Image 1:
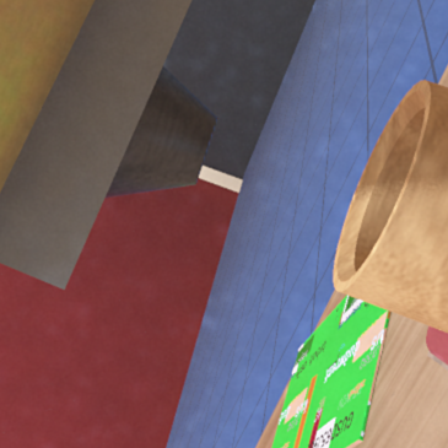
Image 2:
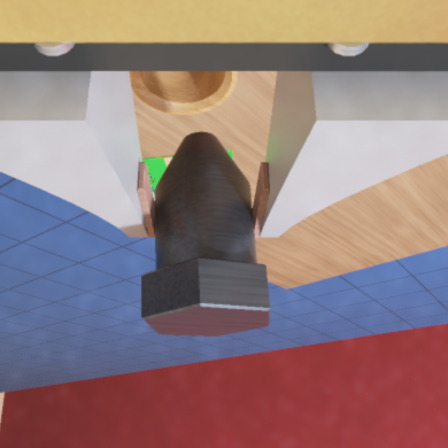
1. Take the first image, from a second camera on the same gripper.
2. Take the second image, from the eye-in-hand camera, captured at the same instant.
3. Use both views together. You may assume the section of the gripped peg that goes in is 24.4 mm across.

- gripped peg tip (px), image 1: (206, 151)
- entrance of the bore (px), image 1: (378, 186)
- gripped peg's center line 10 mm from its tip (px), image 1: (138, 130)
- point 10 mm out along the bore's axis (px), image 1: (308, 162)
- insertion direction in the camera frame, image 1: [0.92, 0.35, -0.15]
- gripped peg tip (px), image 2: (200, 143)
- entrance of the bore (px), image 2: (182, 78)
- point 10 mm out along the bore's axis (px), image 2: (182, 106)
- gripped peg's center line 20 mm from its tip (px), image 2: (203, 211)
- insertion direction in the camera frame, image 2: [-0.01, -0.93, 0.36]
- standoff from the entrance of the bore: 24 mm
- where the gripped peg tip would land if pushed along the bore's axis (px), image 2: (199, 72)
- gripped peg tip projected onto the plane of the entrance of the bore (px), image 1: (374, 211)

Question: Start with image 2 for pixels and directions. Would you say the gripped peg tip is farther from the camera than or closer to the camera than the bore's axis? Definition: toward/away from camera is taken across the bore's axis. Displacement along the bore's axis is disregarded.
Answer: closer

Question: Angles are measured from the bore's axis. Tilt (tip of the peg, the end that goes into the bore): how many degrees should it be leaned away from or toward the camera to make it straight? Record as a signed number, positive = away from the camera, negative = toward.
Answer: 2°

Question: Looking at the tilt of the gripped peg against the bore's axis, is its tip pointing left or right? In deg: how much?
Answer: 2° left

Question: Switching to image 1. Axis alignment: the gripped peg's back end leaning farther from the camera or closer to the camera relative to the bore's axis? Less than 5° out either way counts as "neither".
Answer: neither

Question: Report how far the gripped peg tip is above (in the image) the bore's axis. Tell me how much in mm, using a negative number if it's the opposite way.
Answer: -3

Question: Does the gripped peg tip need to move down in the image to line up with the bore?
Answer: no

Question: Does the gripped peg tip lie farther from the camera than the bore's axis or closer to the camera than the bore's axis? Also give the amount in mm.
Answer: 4 mm closer

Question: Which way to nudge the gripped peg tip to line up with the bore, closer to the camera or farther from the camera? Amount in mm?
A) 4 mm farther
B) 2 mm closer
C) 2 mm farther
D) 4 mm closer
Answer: A
